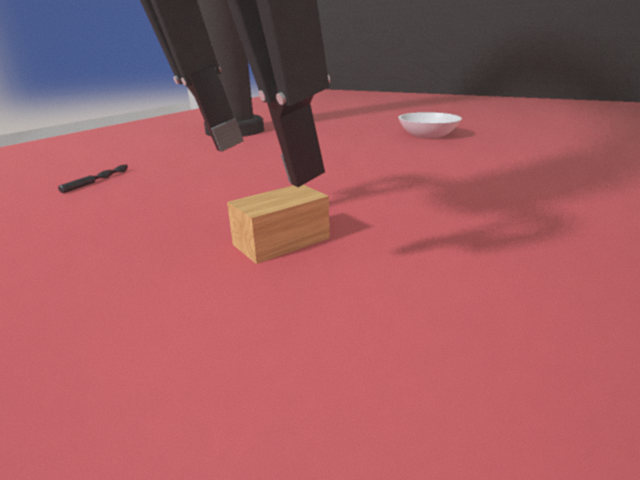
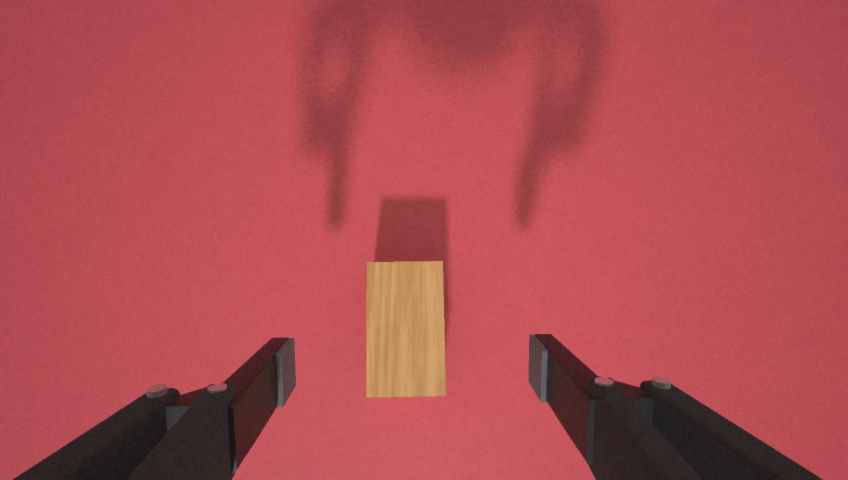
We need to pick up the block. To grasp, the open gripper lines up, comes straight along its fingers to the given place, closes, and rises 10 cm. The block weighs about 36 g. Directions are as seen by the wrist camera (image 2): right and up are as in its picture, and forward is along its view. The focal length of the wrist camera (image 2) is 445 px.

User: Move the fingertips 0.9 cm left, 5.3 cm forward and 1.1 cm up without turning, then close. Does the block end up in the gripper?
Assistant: Yes

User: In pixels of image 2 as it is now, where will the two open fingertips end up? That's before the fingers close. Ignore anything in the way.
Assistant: [308, 309] and [484, 307]

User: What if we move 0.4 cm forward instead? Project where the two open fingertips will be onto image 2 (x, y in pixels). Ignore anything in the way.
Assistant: [298, 358] and [525, 355]

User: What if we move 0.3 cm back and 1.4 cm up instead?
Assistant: [293, 323] and [530, 320]
